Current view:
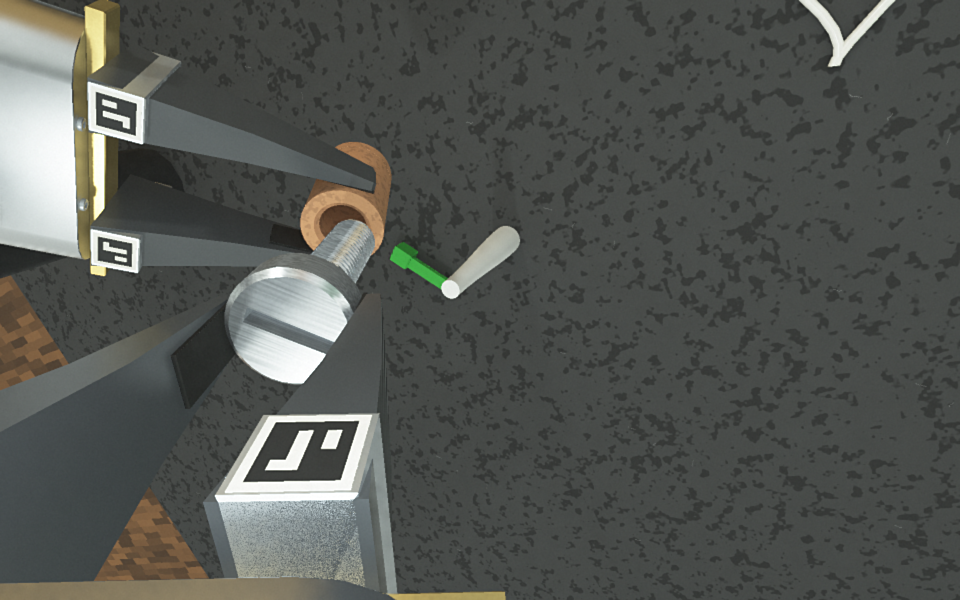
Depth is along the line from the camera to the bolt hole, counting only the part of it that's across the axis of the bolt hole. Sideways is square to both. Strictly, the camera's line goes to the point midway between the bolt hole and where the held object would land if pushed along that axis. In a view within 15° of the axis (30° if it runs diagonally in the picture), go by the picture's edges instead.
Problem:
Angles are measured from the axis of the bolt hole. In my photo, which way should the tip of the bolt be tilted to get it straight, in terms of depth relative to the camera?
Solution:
Toward the camera
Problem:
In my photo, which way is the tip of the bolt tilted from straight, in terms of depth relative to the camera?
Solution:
Away from the camera
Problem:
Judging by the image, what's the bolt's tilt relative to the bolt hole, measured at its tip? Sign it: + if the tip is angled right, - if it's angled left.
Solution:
8°
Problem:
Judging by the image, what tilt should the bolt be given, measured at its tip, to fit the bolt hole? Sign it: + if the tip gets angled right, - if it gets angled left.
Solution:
-8°
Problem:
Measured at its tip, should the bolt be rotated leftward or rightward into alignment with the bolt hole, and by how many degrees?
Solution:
Leftward, 8°
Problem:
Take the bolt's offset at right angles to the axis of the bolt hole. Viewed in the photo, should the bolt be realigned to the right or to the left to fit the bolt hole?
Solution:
Left
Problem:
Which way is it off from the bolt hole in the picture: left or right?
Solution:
Right
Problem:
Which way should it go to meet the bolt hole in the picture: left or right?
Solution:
Left
